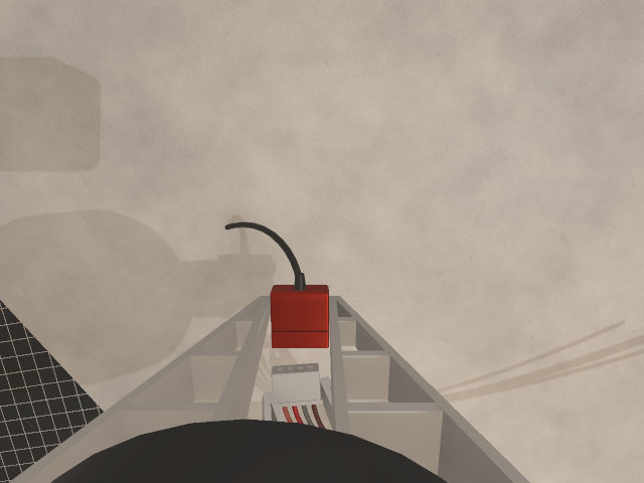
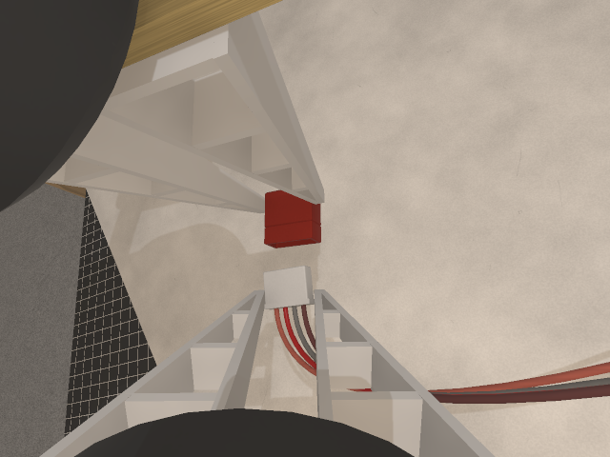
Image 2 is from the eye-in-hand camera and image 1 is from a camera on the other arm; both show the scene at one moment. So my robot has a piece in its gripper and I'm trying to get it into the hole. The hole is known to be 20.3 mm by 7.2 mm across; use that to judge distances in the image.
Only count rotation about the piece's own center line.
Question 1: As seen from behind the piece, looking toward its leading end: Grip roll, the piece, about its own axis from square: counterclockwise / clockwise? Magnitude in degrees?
counterclockwise, 24 degrees

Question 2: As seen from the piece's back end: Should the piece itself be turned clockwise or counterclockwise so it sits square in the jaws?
clockwise

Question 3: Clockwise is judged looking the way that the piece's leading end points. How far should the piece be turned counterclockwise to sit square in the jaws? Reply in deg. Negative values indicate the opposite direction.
-24

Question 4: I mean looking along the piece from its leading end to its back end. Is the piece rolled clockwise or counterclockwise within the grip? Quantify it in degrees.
clockwise, 24 degrees
